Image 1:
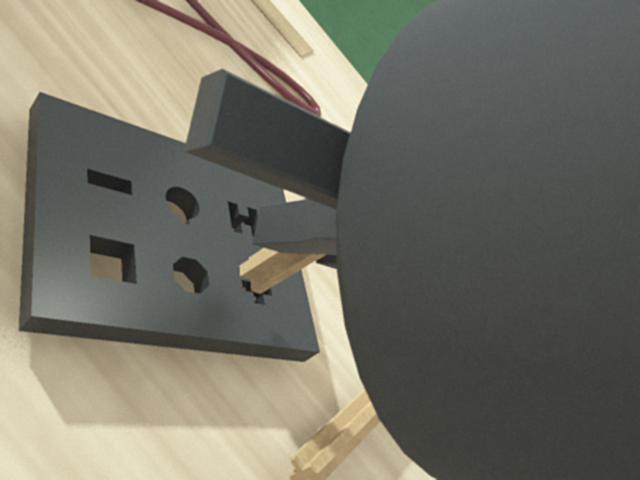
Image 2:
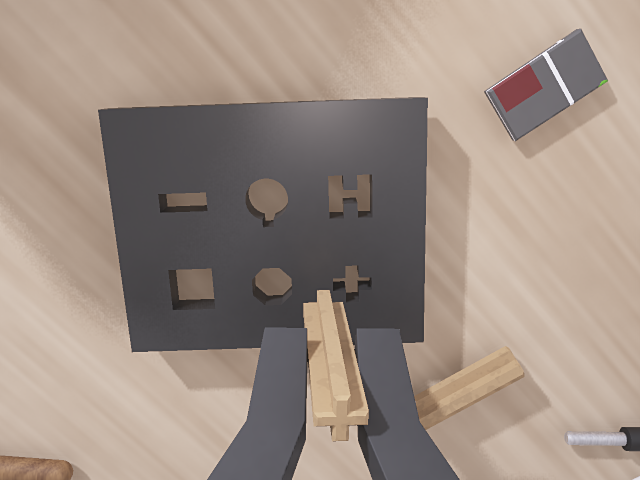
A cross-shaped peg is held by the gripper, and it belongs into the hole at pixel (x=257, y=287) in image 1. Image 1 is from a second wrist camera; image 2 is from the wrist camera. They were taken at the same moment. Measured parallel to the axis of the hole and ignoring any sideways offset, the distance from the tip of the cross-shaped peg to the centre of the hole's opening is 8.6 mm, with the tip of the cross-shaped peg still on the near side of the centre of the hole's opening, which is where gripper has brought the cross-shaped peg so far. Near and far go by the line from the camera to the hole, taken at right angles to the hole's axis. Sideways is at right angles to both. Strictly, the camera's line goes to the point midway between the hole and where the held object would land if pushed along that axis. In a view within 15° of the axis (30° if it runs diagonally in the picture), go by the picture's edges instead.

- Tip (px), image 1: [253, 276]
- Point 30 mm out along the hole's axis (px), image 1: [325, 232]
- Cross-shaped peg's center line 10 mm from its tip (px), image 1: [278, 260]
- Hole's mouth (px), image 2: [352, 284]
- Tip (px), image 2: [322, 306]
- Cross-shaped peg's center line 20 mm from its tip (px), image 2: [329, 348]
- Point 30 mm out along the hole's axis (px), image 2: [360, 333]
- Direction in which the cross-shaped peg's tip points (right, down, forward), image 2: [-0.07, -0.35, 0.94]
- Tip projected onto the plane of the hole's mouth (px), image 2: [322, 294]
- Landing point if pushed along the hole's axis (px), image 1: [234, 291]

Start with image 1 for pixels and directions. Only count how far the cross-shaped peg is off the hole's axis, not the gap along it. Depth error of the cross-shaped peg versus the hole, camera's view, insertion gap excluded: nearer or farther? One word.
nearer

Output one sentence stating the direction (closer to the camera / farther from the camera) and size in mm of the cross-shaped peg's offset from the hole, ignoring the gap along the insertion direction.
The cross-shaped peg is 8 mm closer to the camera.

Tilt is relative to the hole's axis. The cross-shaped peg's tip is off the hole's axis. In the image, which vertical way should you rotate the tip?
Down

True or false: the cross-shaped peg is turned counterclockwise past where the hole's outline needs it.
False

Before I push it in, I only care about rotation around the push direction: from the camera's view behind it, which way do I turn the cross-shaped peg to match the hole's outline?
Counterclockwise
